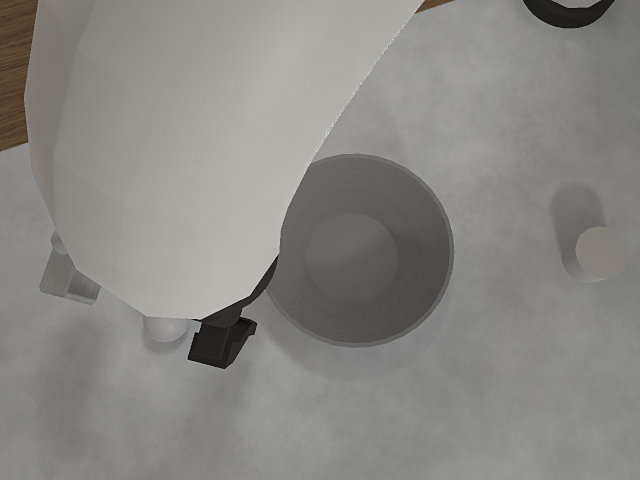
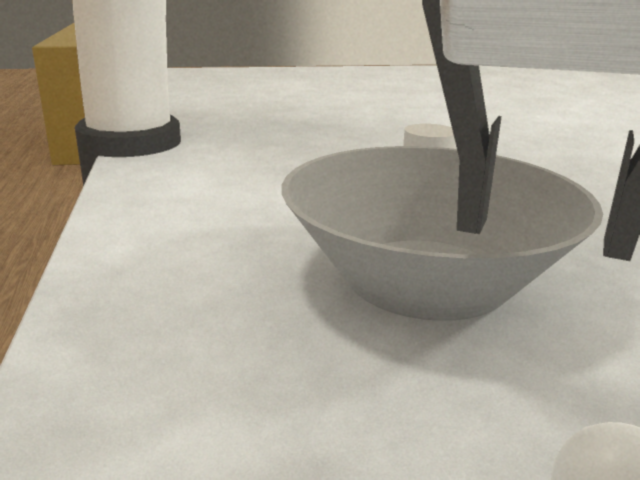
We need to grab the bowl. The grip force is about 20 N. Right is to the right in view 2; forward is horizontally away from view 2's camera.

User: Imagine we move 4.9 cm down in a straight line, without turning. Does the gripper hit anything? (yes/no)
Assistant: yes
